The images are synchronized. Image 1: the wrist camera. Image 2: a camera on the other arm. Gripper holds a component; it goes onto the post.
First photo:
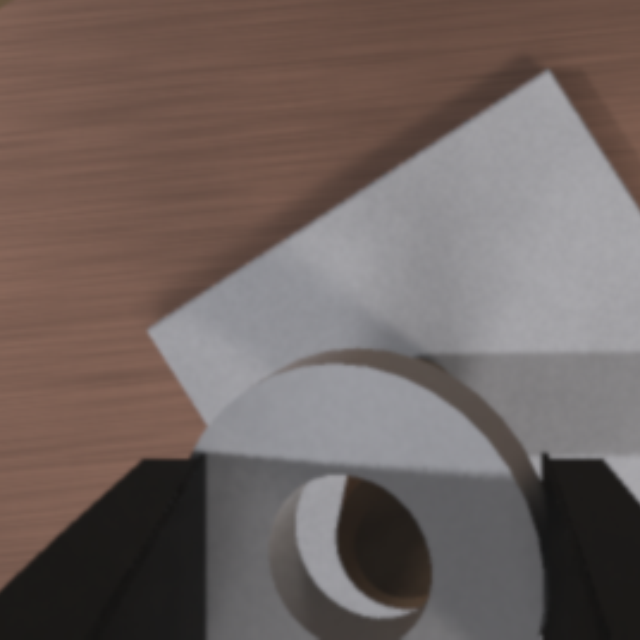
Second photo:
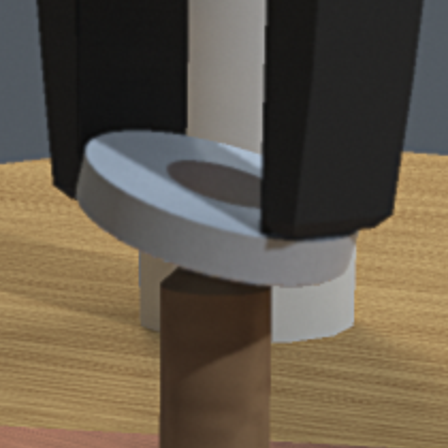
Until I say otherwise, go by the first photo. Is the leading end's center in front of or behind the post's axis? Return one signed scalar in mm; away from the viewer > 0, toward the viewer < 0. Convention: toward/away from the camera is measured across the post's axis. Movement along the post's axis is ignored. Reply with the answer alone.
-3
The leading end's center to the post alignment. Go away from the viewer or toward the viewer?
Away
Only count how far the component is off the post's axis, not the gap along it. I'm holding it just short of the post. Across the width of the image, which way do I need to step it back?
To the right.
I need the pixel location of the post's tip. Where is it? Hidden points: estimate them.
(407, 545)
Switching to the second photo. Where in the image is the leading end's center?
(215, 227)
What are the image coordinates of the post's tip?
(216, 269)
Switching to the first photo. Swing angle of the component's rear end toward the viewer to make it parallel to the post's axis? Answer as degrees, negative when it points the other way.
2.9
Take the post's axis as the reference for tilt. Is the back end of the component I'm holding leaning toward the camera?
No.
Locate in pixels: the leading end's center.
(371, 534)
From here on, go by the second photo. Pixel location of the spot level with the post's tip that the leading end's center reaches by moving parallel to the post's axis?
(215, 276)
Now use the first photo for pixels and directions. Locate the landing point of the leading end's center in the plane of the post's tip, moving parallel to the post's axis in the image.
(374, 509)
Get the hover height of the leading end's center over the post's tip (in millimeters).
6
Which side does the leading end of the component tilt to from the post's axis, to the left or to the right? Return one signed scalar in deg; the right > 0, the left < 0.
16.9
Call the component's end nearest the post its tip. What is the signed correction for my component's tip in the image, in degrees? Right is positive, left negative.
-16.9°
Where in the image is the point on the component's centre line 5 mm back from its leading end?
(352, 558)
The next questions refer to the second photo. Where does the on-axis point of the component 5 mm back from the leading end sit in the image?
(225, 190)
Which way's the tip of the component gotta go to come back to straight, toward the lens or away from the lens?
Toward
